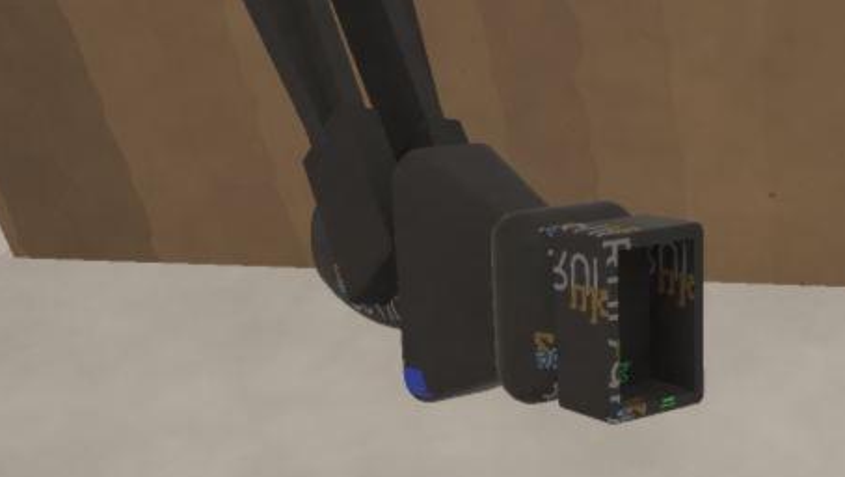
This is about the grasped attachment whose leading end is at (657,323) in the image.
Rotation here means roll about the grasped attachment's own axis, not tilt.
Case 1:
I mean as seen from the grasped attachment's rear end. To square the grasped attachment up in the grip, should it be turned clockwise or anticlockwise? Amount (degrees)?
10.3° anticlockwise
